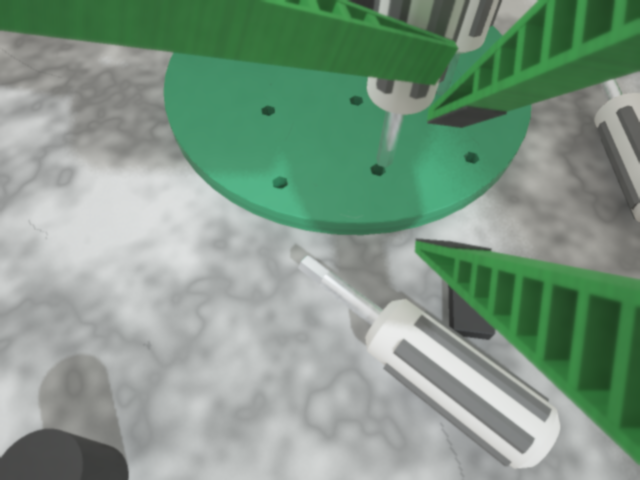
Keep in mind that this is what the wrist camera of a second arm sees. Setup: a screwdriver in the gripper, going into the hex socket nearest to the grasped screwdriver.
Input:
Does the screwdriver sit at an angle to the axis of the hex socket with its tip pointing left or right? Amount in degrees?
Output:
1 degree left

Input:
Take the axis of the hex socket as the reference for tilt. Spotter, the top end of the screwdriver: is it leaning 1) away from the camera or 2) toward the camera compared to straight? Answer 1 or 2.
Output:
2

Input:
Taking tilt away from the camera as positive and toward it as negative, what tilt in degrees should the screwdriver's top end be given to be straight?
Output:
+3°

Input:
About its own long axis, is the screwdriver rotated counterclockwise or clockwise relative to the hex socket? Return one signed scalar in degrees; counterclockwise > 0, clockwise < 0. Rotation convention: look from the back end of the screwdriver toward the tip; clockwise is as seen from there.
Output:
0

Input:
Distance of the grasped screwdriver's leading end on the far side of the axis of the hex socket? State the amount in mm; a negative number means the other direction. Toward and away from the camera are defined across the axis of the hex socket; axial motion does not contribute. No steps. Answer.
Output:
-4.0

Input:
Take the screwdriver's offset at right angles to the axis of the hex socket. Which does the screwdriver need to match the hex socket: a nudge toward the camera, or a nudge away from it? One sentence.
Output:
It needs a nudge away from the camera.
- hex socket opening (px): (377, 169)
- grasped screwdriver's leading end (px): (384, 161)
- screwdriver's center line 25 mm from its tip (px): (395, 113)
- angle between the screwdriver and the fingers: 67 degrees
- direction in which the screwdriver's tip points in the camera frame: [-0.02, 0.47, 0.88]
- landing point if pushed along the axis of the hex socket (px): (380, 178)
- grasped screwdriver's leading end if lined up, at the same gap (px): (381, 152)
